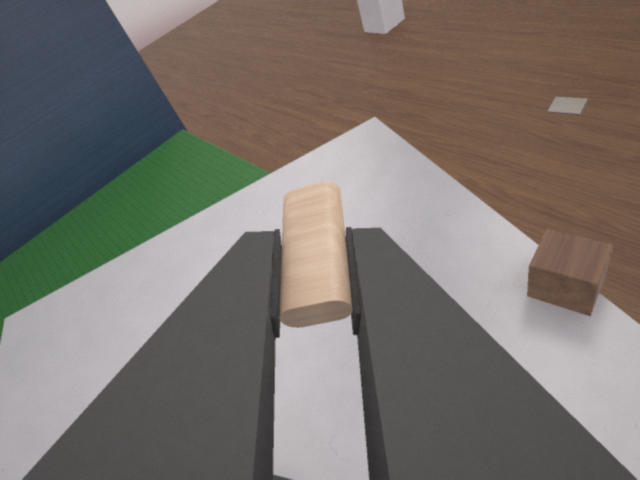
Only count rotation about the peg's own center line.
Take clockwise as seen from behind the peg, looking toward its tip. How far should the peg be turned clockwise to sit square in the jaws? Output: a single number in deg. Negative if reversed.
17
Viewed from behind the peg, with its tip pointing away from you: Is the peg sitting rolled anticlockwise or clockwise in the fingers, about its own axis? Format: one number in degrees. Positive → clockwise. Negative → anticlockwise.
-17
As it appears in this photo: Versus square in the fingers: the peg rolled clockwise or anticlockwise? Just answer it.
anticlockwise
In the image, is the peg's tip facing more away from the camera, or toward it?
away
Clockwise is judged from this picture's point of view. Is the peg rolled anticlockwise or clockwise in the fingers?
anticlockwise
